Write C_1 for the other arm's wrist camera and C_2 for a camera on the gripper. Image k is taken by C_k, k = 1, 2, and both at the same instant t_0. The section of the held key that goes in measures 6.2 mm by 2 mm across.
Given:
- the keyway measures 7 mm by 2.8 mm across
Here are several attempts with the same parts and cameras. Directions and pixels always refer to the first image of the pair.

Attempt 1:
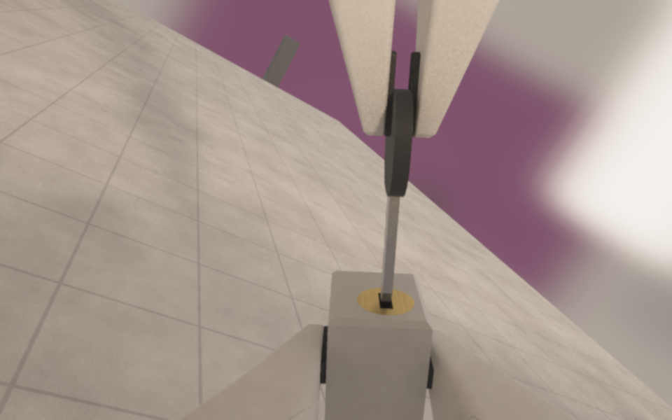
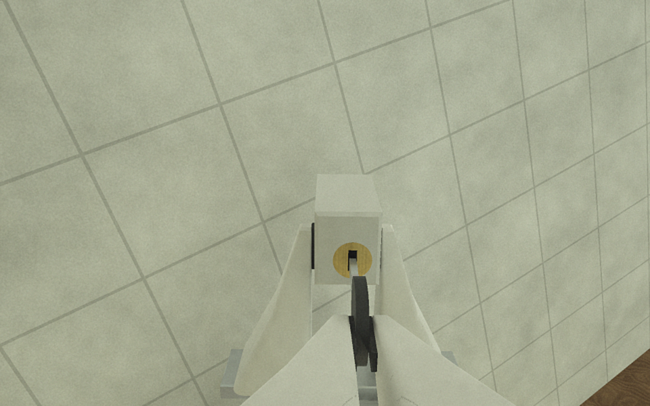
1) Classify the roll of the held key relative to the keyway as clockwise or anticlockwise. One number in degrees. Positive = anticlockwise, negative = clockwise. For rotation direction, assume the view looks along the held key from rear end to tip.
0

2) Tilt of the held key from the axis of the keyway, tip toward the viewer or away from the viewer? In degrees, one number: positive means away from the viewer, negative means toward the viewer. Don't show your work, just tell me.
0

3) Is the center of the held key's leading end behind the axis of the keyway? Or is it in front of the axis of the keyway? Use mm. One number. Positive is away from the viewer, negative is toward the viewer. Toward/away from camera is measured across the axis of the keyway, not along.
0.0

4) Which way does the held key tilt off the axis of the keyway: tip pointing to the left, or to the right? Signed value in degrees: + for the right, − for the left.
0

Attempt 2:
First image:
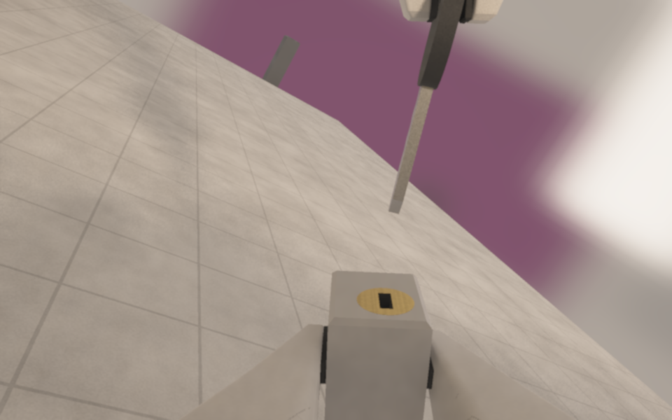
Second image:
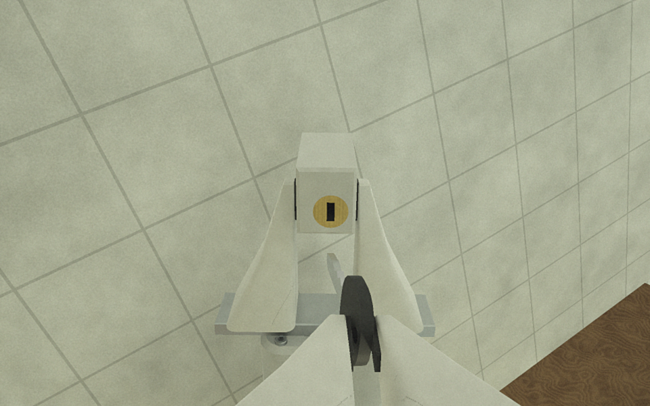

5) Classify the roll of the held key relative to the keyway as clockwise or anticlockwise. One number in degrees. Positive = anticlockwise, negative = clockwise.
-5

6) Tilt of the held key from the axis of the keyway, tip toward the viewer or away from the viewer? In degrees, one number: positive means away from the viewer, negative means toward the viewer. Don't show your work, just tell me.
-3

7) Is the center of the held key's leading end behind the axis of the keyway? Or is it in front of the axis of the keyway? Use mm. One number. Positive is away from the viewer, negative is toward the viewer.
-5.0

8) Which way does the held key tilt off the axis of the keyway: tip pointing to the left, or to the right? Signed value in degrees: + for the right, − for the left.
-10
